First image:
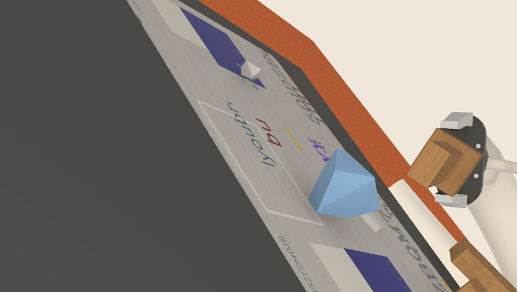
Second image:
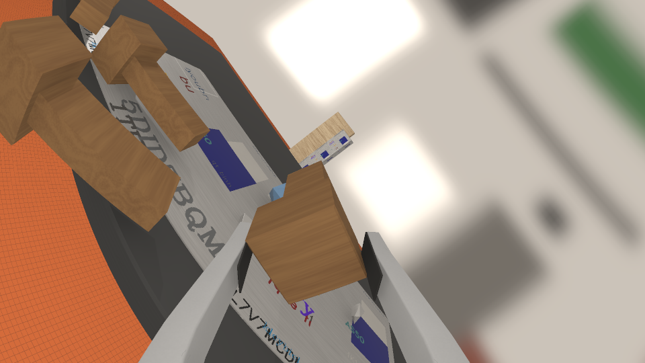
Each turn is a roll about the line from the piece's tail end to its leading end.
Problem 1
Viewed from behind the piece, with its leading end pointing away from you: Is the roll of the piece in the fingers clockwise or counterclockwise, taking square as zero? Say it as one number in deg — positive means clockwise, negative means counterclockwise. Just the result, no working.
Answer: -30
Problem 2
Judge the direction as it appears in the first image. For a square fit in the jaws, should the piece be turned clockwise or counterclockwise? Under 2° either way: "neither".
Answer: Counterclockwise
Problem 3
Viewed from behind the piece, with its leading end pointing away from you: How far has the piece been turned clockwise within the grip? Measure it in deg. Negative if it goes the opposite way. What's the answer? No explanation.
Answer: -30
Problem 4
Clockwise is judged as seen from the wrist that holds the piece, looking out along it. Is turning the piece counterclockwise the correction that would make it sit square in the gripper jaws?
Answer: No
